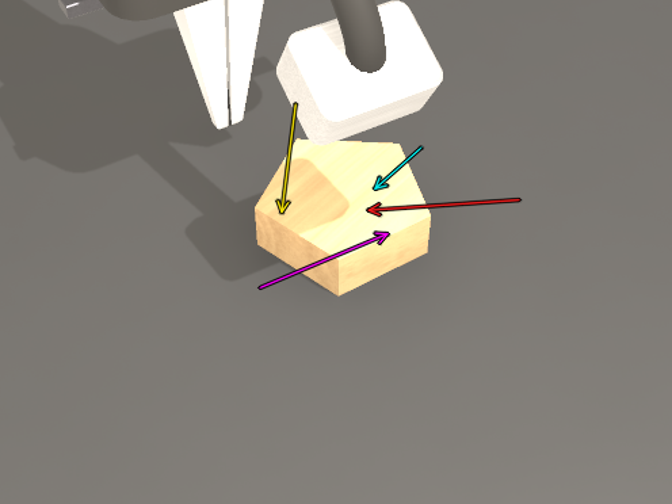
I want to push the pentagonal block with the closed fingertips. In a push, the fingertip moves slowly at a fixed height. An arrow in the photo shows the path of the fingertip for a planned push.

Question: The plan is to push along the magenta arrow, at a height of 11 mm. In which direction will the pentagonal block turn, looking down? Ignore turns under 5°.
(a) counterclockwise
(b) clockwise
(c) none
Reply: a

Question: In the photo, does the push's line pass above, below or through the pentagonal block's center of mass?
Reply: Below it

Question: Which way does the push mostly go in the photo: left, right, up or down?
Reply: right

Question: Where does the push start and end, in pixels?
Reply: From (260, 287) to (387, 233)
